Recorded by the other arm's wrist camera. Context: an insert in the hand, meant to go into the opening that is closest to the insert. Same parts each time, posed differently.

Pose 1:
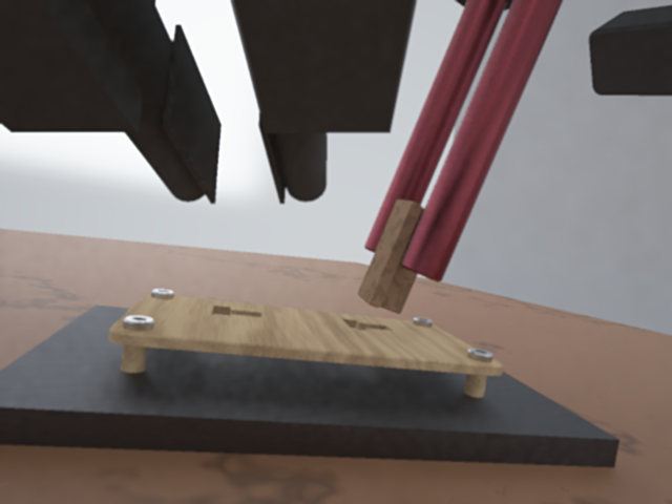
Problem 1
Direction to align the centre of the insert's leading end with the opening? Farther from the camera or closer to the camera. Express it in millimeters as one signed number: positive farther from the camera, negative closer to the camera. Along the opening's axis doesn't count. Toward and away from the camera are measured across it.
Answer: -2.6
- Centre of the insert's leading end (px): (380, 306)
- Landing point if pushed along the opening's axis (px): (377, 325)
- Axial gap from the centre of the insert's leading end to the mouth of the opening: 6.2 mm

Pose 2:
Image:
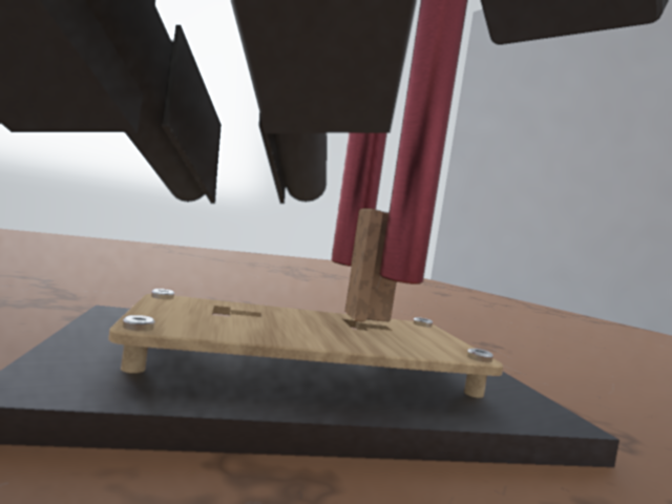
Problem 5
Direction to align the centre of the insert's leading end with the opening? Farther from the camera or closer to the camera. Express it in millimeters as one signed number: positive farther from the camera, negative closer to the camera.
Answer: 0.1
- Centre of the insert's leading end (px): (368, 318)
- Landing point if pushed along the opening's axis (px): (367, 325)
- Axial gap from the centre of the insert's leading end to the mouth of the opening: 2.2 mm

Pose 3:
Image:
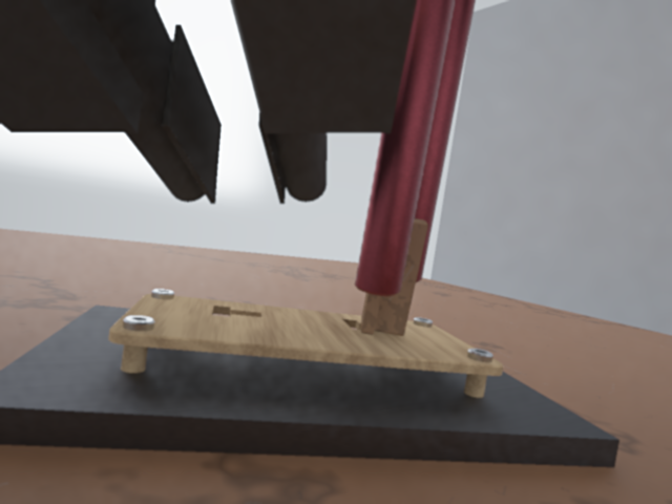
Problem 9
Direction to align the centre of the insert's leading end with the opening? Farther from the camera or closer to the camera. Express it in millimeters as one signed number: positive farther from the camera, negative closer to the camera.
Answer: 7.9
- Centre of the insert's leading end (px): (381, 329)
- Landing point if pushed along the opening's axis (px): (381, 333)
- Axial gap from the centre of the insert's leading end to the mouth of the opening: 1.1 mm

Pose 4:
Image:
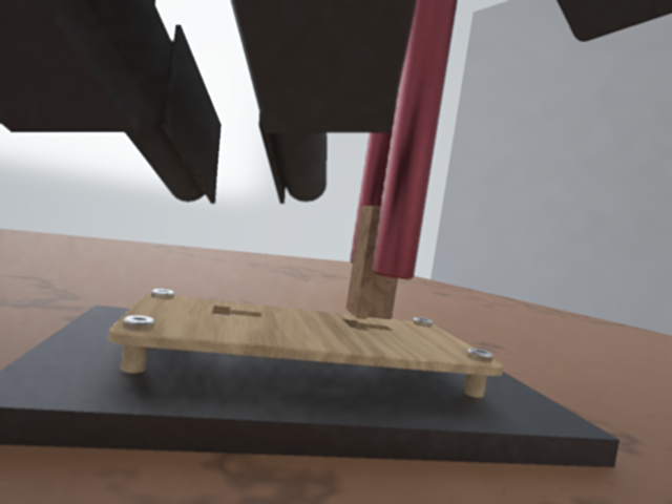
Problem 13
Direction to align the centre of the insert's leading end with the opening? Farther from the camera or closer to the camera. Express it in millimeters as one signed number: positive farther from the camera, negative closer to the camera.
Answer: 0.0
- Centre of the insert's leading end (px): (369, 316)
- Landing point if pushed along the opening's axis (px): (368, 325)
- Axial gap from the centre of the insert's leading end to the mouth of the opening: 3.0 mm

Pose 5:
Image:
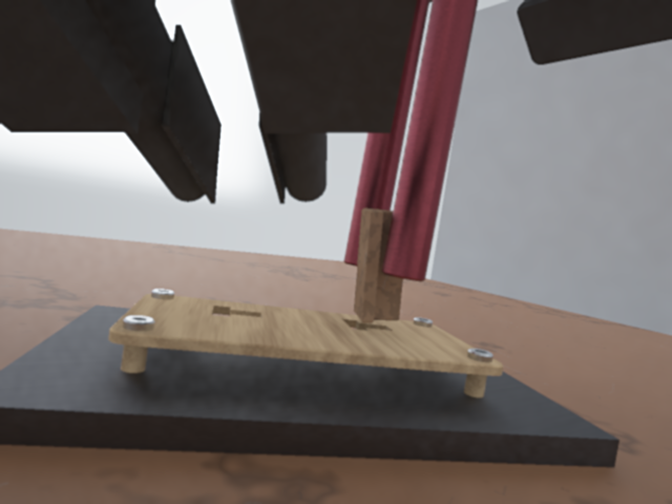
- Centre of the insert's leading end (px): (377, 318)
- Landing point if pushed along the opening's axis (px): (375, 327)
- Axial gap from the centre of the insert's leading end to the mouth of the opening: 2.7 mm

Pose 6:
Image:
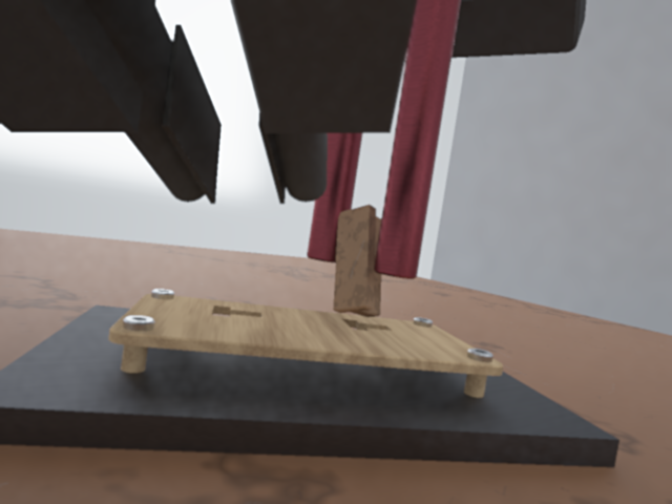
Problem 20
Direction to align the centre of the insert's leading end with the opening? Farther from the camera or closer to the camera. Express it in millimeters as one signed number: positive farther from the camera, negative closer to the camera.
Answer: 0.7
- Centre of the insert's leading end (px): (361, 313)
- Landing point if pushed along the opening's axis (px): (359, 325)
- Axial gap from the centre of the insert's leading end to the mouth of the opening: 3.5 mm

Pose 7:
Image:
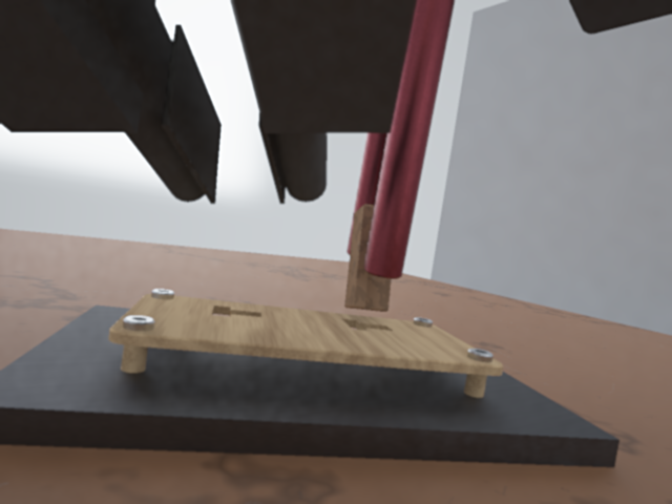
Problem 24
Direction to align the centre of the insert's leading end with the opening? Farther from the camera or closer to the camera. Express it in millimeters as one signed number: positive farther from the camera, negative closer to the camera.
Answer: -7.7
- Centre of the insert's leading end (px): (367, 310)
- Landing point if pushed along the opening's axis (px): (365, 320)
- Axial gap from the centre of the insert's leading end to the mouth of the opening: 3.5 mm

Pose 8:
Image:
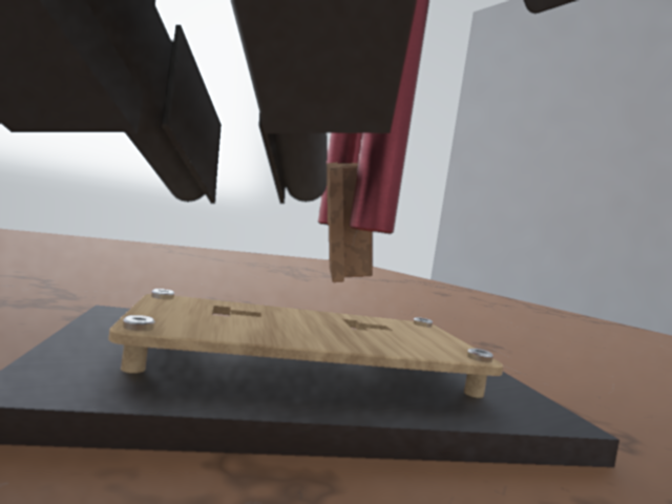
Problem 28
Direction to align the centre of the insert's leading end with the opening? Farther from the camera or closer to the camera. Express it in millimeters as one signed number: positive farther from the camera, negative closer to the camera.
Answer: 2.1
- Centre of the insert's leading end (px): (351, 275)
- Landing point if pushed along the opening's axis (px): (343, 323)
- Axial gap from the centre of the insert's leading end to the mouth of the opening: 14.8 mm
